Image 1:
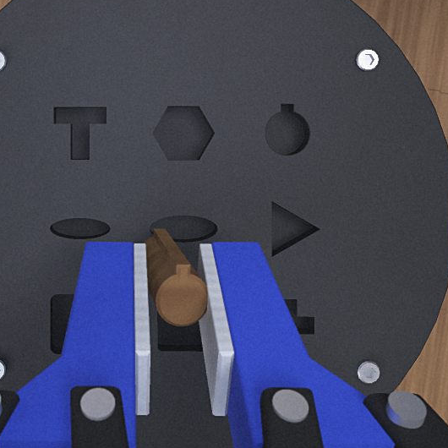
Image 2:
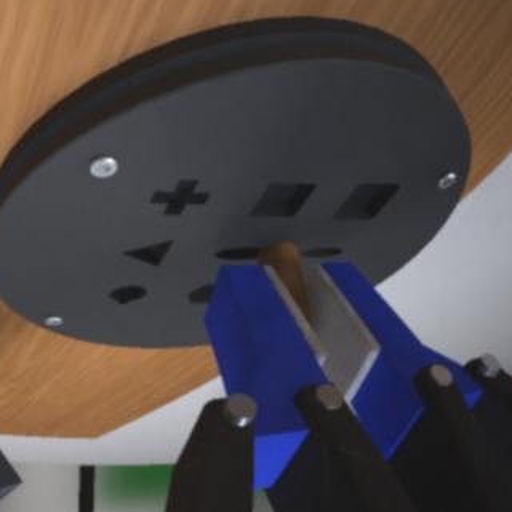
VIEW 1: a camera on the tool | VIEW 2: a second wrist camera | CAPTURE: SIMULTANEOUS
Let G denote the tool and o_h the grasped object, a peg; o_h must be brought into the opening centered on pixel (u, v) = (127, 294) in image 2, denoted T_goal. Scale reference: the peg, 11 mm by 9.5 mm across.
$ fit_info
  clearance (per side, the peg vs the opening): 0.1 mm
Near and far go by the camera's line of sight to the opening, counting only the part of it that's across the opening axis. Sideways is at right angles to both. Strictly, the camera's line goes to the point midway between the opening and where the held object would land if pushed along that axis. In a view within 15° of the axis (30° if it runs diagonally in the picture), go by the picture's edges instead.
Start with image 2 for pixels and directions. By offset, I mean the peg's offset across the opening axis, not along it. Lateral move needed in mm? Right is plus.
-37.3 mm
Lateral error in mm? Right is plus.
37.3 mm
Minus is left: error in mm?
37.3 mm
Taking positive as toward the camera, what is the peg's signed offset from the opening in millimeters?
+12.3 mm
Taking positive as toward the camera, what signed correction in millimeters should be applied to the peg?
-12.3 mm
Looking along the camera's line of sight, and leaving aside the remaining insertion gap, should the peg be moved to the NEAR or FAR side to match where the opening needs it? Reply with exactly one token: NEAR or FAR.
FAR
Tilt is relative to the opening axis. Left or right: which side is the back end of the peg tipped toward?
Left
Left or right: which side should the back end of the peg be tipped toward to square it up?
Right
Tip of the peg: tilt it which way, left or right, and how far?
4° to the left
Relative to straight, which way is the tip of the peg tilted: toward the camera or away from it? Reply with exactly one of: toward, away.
away
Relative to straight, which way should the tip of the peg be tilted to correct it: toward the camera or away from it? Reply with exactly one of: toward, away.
toward
